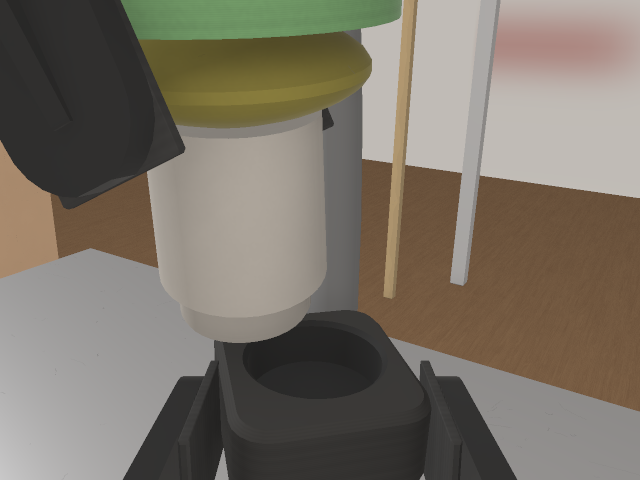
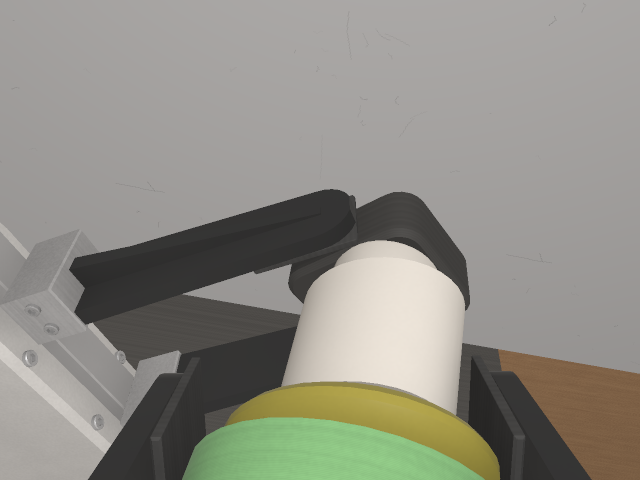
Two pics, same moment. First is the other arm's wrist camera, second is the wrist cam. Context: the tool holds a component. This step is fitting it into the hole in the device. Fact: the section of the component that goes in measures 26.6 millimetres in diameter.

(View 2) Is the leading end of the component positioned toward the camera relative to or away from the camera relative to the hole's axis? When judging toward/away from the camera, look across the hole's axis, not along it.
Toward
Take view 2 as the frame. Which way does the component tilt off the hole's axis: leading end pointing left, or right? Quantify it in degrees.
6° right
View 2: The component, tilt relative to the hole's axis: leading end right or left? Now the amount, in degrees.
6° right
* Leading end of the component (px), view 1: (246, 306)
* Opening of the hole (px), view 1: (315, 355)
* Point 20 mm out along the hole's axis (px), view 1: (318, 264)
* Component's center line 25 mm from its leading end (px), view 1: (238, 193)
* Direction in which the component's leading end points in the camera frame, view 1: [0.01, 0.89, 0.45]
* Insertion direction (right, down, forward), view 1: [-0.03, 0.93, 0.36]
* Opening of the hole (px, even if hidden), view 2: (384, 297)
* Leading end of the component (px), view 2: (387, 279)
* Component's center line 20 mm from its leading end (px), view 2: (375, 343)
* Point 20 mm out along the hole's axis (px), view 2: (382, 357)
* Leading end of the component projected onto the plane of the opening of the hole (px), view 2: (387, 256)
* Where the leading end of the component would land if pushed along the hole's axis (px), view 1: (247, 339)
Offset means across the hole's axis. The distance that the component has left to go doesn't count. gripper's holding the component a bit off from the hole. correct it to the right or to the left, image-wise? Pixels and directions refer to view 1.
to the right
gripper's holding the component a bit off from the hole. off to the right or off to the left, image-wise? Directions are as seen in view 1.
to the left
